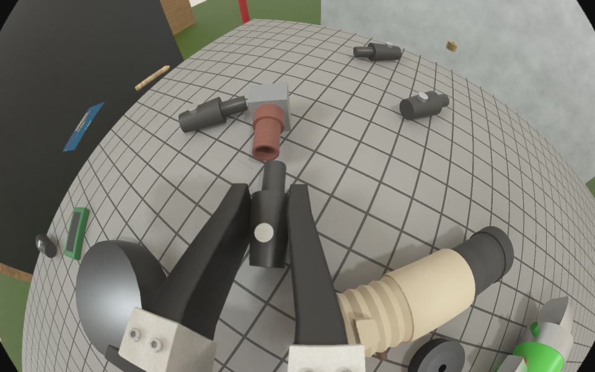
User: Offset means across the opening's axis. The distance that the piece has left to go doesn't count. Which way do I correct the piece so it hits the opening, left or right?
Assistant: left
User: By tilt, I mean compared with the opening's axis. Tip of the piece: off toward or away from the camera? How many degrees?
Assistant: Toward, 3°
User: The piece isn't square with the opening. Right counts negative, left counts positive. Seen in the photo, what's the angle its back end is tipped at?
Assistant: 2°
